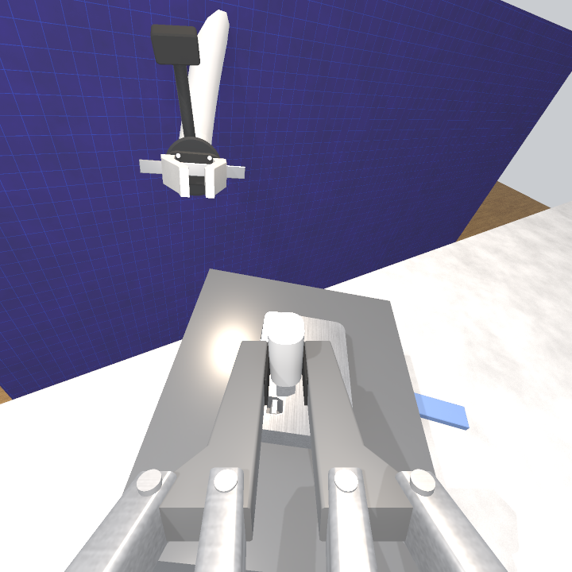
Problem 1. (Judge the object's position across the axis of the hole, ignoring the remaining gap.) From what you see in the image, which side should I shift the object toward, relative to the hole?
The left

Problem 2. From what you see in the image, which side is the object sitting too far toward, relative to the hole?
The right

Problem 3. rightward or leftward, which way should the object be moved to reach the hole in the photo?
leftward

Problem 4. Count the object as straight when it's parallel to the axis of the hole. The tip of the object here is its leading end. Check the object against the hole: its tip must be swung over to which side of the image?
Left

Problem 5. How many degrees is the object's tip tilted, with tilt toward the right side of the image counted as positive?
9.6°

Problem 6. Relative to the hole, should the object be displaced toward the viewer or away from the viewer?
Away from the viewer

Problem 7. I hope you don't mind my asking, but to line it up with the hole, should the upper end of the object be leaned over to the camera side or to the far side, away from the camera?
Far side

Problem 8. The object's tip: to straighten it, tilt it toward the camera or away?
Toward, by 4.2°.

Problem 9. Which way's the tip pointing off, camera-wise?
Away from the camera.
